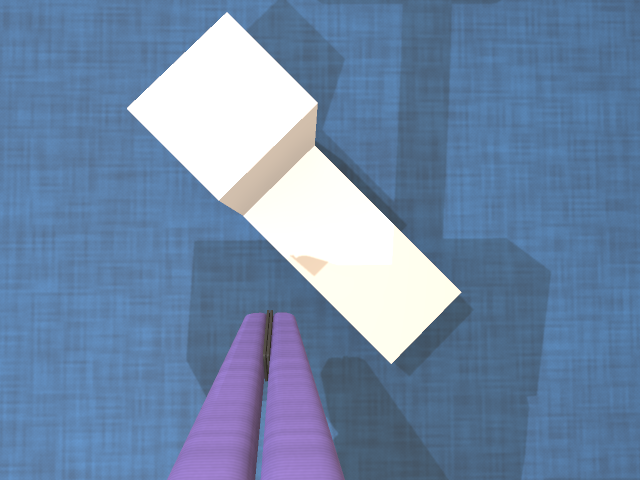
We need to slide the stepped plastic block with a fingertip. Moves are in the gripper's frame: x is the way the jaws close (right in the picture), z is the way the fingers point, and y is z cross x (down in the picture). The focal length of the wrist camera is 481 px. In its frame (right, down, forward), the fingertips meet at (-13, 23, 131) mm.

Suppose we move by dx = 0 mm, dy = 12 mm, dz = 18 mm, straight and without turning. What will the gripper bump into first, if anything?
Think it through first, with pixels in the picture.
Path of the gripper's tip: (270, 323) to (275, 313)
Height above the table: 42 mm to 21 mm
Nothing is in the way.
Answer: Nothing
